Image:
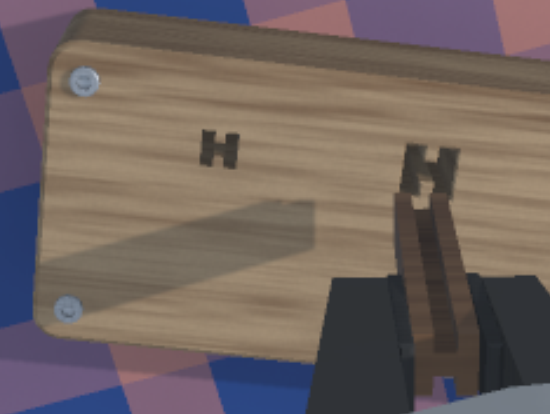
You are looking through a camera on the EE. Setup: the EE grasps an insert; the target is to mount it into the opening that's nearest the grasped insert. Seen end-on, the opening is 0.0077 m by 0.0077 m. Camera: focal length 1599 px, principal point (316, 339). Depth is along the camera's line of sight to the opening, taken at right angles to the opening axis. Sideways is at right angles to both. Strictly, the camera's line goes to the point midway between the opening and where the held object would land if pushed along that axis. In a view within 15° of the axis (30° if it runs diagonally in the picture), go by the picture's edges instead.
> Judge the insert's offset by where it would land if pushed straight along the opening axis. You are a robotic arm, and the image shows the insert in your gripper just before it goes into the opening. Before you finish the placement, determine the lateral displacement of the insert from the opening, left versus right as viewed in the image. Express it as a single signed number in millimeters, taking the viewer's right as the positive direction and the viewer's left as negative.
-3.3 mm

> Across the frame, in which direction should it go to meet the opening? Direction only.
right

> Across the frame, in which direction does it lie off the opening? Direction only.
left

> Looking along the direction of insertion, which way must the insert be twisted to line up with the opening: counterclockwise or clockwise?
clockwise

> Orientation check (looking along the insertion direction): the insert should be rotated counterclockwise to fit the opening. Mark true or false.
False

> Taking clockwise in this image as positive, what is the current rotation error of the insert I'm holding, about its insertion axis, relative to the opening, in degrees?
-8°

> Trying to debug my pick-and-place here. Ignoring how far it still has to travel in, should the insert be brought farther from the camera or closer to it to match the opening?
Closer

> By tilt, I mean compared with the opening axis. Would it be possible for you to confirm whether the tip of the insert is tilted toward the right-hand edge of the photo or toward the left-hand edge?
It is tilted toward the right-hand edge.
